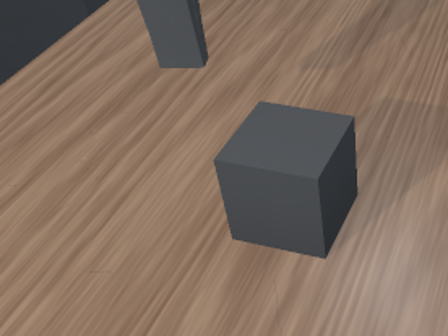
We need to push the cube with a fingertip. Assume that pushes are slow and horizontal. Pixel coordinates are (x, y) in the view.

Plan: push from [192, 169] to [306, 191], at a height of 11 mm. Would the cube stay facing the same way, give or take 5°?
No
